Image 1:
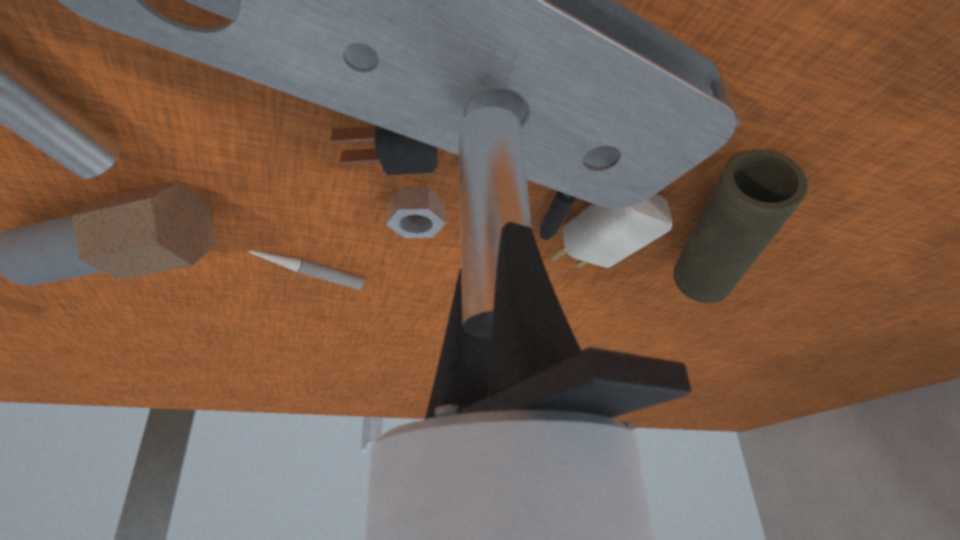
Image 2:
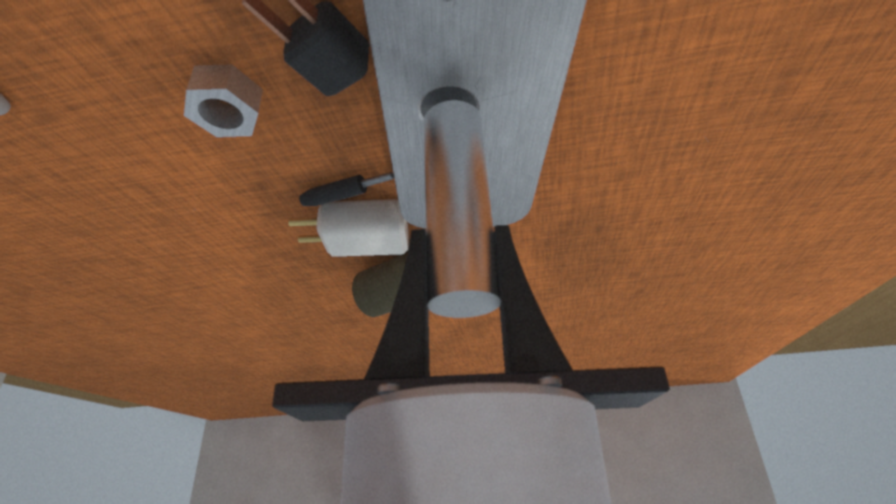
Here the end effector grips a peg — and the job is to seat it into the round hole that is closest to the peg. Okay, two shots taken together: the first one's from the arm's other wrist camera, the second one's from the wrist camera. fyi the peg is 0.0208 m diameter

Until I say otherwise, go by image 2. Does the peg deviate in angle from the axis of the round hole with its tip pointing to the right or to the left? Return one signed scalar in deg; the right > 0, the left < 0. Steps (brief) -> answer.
Tip at (452, 122)
50 mm back along its center line: (460, 245)
If it were straight, that would be at (459, 245)
The difference has a component of 0.9 px to the right
At about 3.28 px/mm, that's 0.9 / 3.28 = 0.3 mm
Its rear end leans asin(0.3 / 50) = 0° that way
Answer: 0

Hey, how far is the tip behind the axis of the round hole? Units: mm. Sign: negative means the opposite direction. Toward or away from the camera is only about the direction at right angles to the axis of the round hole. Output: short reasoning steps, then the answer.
Image 2: tip at (452, 122), round hole at (448, 110)
Image 1: tip at (489, 130), round hole at (496, 114)
Let g be the gap along the axis, d the offset away from image 2's camera, and s the offset to the right in image 2
s ≈ 1.2 mm
In image 2 it looks 4.3 mm out along the axis: 0.71 g + 0.71 d = 4.3
In image 1 it looks -2.7 mm across the axis (right is positive): 0.84 d + 0.54 s = -2.7
Solving: g = 10.0 mm, d = -4.0 mm
Answer: -4.0

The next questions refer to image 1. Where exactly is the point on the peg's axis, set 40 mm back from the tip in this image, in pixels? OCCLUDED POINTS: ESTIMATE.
(495, 232)

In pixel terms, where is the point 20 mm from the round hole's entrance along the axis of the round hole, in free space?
(499, 159)

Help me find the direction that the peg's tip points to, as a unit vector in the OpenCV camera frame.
[-0.04, -0.88, 0.48]

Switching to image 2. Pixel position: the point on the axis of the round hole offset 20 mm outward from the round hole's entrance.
(450, 152)

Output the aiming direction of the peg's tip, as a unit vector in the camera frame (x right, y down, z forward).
[-0.04, -0.88, 0.47]

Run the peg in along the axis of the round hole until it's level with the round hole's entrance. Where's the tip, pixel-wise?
(451, 102)

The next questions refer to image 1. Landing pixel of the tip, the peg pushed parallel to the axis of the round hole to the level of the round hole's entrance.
(488, 108)

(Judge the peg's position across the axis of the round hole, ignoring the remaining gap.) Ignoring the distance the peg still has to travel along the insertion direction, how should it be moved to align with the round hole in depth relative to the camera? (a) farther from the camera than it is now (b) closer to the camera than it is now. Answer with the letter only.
a

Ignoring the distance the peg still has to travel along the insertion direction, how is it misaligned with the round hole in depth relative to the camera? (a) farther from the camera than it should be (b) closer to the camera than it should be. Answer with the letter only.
b
